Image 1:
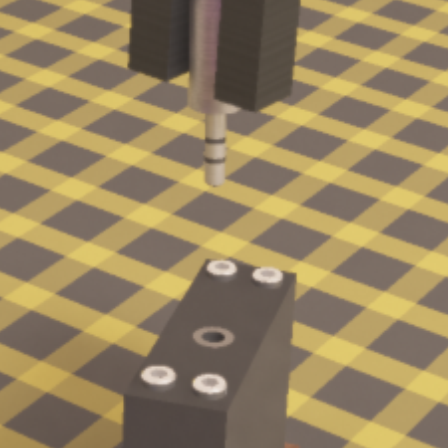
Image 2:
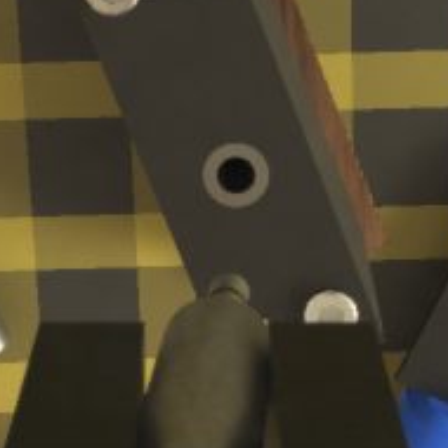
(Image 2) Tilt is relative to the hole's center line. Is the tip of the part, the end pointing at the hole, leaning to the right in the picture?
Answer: Yes

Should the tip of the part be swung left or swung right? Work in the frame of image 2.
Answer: It should be swung left.

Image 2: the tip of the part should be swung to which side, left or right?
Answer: left

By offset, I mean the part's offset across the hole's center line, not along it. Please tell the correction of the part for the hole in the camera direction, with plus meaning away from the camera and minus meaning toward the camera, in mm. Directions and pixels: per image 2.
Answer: -2 mm

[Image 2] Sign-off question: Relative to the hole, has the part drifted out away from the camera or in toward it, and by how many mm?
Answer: Out away from the camera, 2 mm

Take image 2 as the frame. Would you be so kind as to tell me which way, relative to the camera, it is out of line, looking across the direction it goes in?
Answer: Away from the camera
